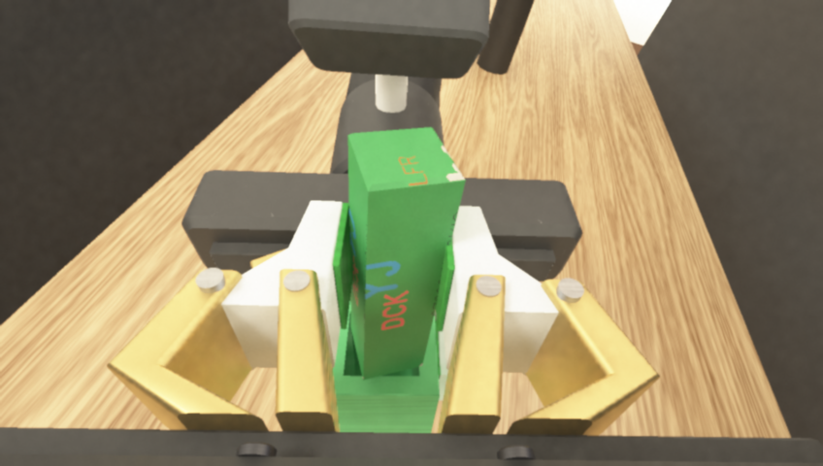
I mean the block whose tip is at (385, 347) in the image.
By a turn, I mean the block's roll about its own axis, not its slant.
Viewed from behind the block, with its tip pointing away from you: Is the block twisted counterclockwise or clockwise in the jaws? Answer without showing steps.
counterclockwise
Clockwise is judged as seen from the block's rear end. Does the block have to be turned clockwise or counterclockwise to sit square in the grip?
clockwise
